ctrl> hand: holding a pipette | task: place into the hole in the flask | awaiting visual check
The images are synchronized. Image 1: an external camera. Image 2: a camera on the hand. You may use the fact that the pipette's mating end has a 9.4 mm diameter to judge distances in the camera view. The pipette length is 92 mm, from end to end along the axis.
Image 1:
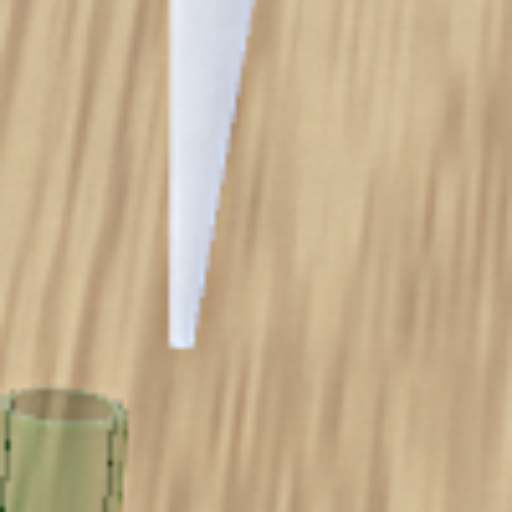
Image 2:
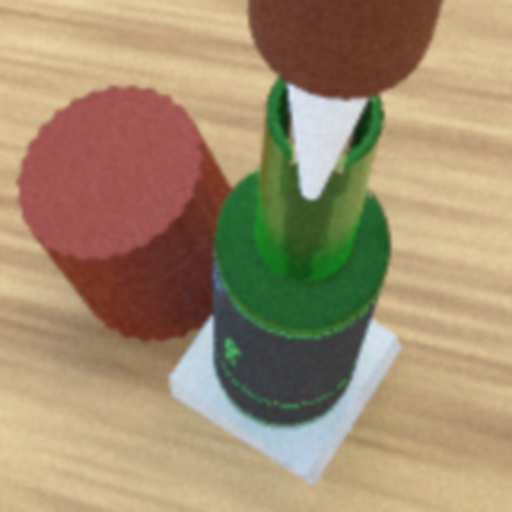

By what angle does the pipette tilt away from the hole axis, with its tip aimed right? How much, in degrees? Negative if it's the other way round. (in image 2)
0
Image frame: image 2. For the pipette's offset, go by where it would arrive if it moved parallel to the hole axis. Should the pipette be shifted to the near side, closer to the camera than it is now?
No
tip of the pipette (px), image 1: (182,344)
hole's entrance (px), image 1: (62,406)
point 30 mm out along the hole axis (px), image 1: (87,98)
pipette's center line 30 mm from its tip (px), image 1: (209,35)
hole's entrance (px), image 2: (324,111)
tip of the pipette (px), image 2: (311,189)
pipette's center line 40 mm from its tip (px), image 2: (336,38)
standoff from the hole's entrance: 6.7 mm
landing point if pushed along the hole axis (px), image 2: (307,209)
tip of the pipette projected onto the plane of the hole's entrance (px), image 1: (176,413)
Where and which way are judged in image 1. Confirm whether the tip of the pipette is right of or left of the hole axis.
right
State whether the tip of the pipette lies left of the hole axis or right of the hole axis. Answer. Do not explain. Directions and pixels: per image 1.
right
